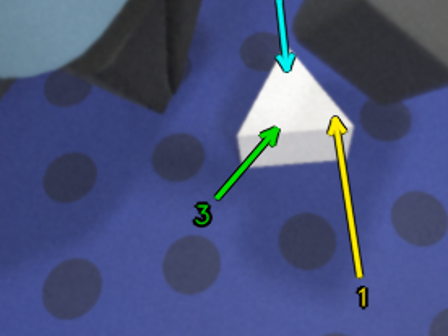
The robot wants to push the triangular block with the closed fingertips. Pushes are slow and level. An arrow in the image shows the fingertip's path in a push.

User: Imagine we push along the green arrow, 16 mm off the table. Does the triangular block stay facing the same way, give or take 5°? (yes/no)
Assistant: no
